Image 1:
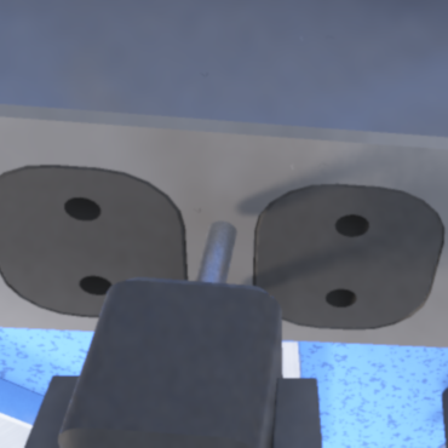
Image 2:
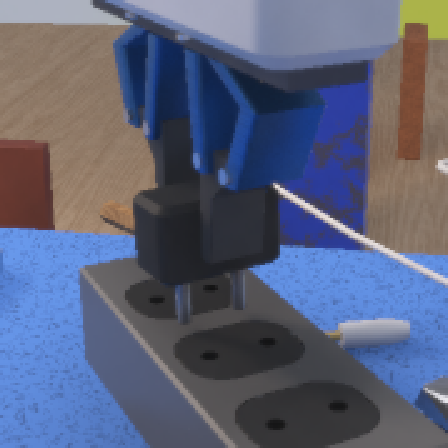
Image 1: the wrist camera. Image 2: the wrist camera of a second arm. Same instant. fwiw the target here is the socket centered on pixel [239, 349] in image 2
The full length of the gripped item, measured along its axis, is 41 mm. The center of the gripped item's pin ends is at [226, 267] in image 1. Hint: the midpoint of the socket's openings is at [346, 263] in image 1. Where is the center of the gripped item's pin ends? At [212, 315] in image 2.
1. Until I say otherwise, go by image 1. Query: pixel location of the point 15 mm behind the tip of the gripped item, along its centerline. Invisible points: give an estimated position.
[209, 348]
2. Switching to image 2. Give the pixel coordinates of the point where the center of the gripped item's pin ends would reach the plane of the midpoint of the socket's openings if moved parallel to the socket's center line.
[212, 321]
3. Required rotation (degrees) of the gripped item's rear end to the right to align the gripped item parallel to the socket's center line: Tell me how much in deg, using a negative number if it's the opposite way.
2.0
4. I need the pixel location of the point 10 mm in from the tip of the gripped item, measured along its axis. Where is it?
[210, 285]
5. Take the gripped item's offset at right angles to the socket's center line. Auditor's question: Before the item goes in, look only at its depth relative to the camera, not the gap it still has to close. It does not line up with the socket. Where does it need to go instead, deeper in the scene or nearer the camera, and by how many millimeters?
Nearer the camera, 17.4 mm
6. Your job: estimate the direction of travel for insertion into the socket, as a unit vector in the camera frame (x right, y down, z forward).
[-0.05, 0.93, 0.37]
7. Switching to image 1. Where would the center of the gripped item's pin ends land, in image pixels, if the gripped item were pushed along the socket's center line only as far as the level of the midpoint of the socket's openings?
[228, 256]
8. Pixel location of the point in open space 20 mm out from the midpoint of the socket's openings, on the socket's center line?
[345, 371]
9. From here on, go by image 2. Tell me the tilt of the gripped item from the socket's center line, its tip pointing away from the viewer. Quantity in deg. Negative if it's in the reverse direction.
-3.4
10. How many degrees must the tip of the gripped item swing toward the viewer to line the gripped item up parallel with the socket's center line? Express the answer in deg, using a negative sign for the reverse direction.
-3.4
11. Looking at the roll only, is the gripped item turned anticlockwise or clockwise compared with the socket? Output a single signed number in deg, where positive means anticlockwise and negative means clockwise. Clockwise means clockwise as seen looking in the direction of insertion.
3.2
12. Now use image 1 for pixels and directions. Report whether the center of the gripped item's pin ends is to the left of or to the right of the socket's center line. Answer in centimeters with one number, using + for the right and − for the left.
-1.91
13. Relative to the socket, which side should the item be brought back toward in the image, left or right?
Right
